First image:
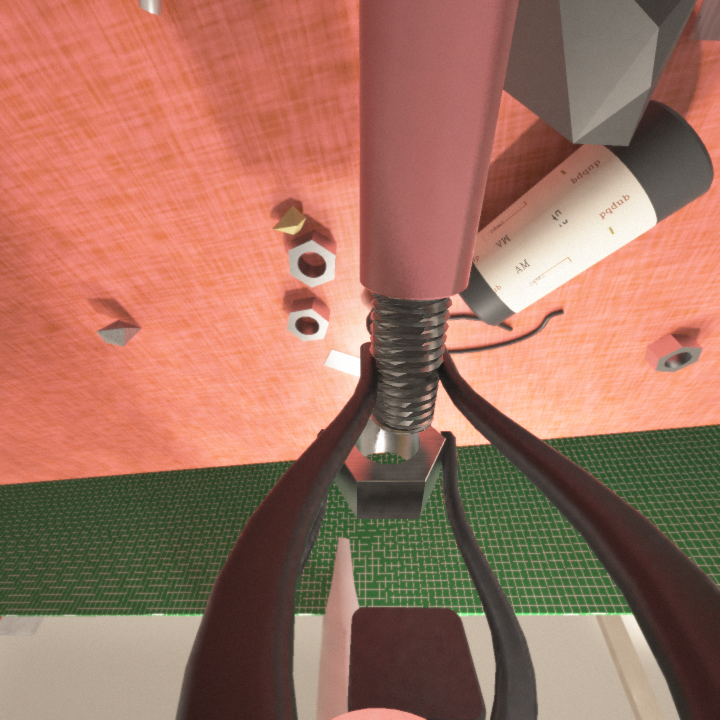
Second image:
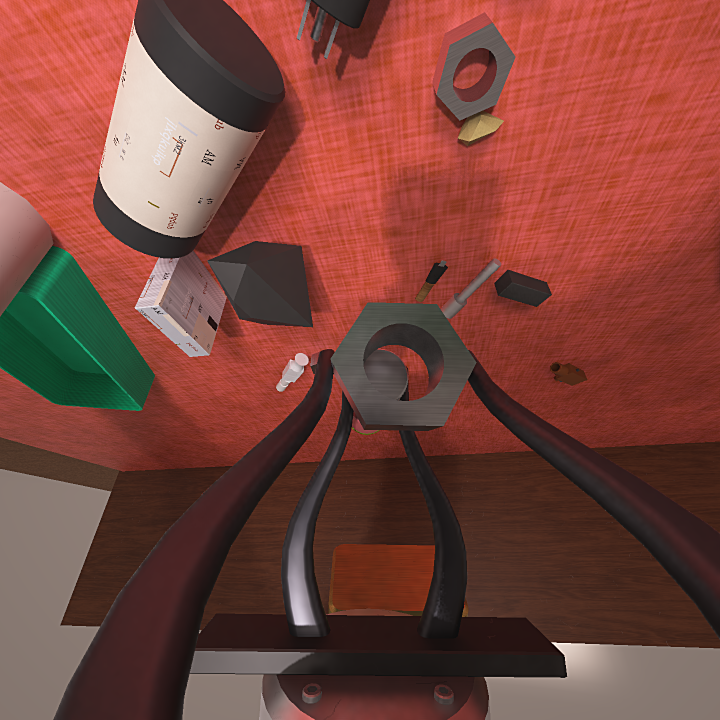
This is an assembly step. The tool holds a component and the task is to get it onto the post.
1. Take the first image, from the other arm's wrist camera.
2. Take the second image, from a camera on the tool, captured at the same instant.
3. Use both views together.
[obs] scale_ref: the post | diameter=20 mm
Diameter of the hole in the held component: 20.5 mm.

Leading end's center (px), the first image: (386, 438)
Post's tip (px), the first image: (401, 413)
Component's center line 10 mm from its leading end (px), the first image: (385, 460)
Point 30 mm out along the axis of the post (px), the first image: (395, 479)
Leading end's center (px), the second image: (395, 376)
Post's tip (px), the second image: (379, 375)
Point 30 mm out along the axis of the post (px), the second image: (389, 345)
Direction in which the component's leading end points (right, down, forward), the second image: [-0.02, 0.29, 0.96]
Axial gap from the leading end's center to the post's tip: 8.0 mm
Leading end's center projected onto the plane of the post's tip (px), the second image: (392, 382)
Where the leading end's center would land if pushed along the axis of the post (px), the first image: (388, 418)
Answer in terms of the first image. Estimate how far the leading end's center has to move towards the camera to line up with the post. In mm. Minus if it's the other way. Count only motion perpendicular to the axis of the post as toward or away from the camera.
-2.7
